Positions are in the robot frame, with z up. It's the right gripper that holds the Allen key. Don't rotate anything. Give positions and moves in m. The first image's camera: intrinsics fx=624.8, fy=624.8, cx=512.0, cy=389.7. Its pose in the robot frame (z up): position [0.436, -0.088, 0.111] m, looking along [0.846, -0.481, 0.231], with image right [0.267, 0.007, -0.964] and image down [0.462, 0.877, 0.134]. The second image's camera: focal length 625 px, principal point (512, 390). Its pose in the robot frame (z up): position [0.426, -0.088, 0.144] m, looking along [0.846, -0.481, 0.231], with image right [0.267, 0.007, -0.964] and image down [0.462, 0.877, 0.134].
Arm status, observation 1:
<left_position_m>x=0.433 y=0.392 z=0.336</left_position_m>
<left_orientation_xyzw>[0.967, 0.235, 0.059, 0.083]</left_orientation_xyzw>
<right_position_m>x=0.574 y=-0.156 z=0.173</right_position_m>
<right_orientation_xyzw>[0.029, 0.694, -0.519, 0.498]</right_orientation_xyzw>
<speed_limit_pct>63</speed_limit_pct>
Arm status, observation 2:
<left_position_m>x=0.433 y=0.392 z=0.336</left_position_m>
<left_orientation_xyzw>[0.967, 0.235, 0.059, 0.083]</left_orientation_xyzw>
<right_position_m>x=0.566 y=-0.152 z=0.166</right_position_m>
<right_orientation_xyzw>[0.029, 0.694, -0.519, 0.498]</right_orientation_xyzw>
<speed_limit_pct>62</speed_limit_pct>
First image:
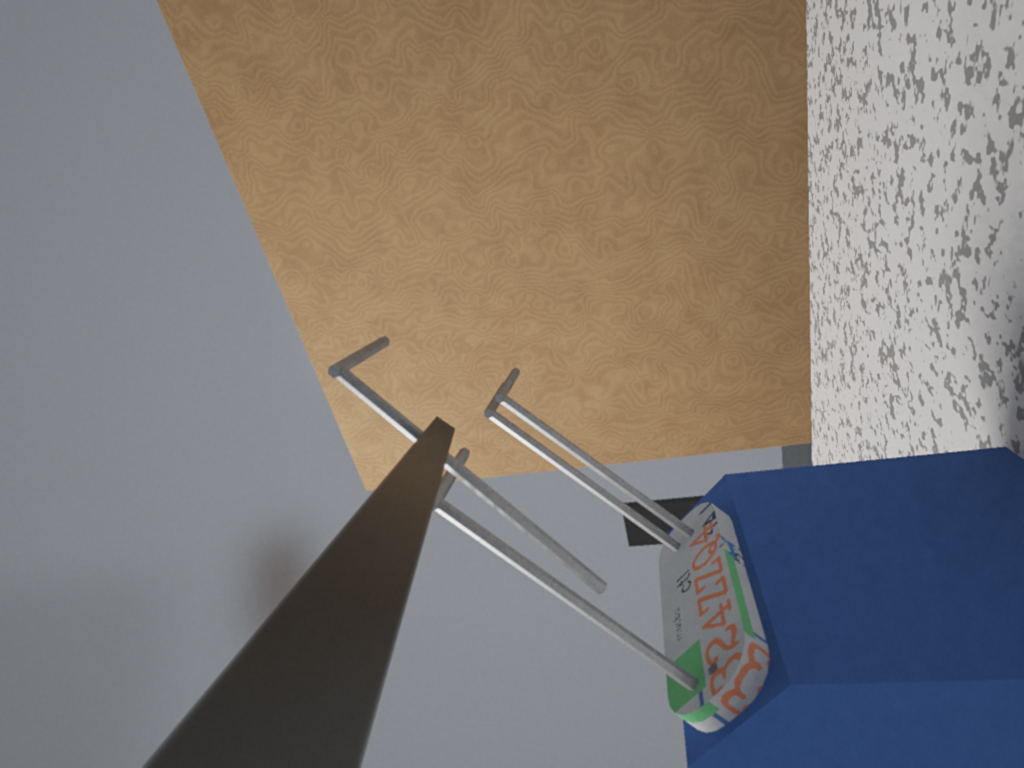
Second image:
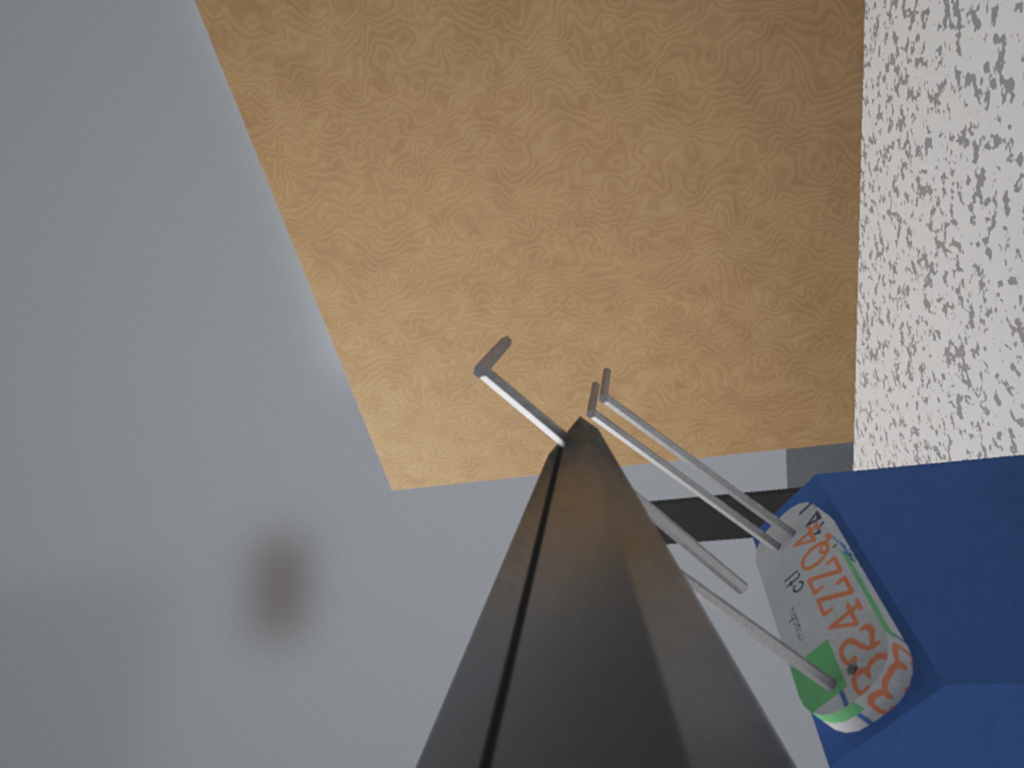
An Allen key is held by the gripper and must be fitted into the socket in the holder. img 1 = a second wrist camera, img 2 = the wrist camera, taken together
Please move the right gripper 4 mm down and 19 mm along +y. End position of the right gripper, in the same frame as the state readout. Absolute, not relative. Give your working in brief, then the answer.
Now at x=0.566 y=-0.152 z=0.166
Move by x=0.000 y=0.019 z=-0.004
x: 0.566 + 0.000 = 0.566
y: -0.152 + 0.019 = -0.133
z: 0.166 - 0.004 = 0.162
Answer: x=0.566 y=-0.133 z=0.162

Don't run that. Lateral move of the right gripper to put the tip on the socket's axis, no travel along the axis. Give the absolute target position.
x=0.566 y=-0.152 z=0.166
